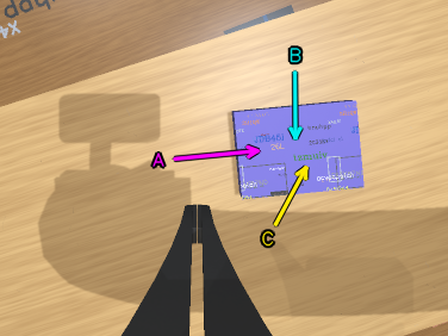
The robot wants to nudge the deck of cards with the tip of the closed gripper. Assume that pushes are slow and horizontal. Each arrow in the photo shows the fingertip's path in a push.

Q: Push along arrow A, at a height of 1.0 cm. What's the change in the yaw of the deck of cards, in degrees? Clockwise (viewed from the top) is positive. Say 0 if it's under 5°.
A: 0
